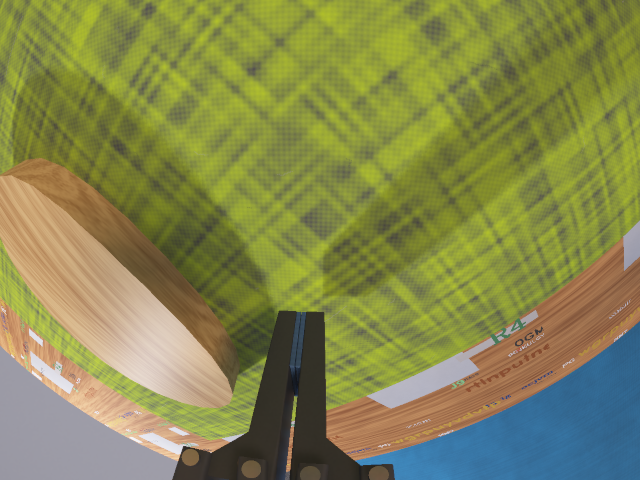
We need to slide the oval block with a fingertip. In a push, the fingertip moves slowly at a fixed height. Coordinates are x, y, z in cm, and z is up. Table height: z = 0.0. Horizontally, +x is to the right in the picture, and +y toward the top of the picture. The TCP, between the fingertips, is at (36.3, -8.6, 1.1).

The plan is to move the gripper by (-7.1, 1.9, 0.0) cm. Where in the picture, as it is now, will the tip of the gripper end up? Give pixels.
(120, 278)

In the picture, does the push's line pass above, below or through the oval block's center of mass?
Above it

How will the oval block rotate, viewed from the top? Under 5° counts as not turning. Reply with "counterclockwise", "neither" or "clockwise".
counterclockwise
